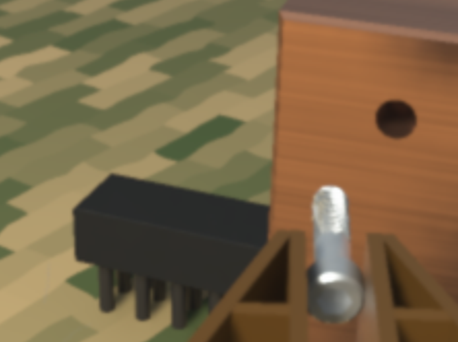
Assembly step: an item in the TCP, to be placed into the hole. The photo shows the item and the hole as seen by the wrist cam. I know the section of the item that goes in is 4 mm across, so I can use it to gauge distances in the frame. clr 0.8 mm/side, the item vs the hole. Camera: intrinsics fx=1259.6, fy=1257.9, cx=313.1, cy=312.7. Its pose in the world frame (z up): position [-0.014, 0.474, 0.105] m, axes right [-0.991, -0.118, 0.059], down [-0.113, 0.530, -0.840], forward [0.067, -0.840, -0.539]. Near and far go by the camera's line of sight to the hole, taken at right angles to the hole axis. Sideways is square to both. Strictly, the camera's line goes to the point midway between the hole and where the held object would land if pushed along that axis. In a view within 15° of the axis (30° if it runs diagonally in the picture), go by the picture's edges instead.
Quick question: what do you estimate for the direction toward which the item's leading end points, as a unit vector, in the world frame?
[0.13, -0.99, 0.07]

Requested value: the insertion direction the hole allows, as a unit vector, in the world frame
[-0.10, -0.99, 0.00]

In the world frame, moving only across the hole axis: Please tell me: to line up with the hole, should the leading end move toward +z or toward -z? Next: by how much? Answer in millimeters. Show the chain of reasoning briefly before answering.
Move to the right ≈ 3.2 mm, along [-0.95, 0.10, -0.29]
Move further from the camera ≈ 1.2 mm, along [0.29, -0.03, -0.96]
z: 3.2 × -0.29 + 1.2 × -0.96 = -2.1 mm
Answer: -z, 2.1 mm

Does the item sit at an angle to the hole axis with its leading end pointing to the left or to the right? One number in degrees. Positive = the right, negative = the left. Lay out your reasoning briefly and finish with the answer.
Leading end at (330, 200)
10 mm back along its center line: (332, 251)
If it were straight, that would be at (310, 243)
The difference has a component of 23.1 px to the right
At about 9.54 px/mm, that's 23.1 / 9.54 = 2.4 mm
Its tail end leans asin(2.4 / 10) = 14° that way, so its leading end points to the left
Answer: -14

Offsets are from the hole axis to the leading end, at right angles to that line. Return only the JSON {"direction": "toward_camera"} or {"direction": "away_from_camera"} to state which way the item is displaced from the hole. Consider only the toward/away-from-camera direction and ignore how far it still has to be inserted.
{"direction": "toward_camera"}

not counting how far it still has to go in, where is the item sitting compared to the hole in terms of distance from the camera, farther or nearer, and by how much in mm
nearer, 1.2 mm

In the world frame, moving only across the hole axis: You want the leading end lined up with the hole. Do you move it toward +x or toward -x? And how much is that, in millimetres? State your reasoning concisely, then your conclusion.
Move to the right ≈ 3.2 mm, along [-0.95, 0.10, -0.29]
Move further from the camera ≈ 1.2 mm, along [0.29, -0.03, -0.96]
x: 3.2 × -0.95 + 1.2 × 0.29 = -2.7 mm
Answer: -x, 2.7 mm

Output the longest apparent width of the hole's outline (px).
42 px

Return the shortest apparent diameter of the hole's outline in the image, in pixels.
39 px

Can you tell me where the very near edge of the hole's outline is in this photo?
(403, 101)

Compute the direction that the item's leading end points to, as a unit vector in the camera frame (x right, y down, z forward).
[-0.01, -0.60, 0.80]

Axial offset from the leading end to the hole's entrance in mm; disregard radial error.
29.3 mm

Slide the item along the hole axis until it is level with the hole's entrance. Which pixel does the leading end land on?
(376, 101)

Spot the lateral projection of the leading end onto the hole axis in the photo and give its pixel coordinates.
(353, 220)

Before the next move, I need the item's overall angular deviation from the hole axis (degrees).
14 degrees
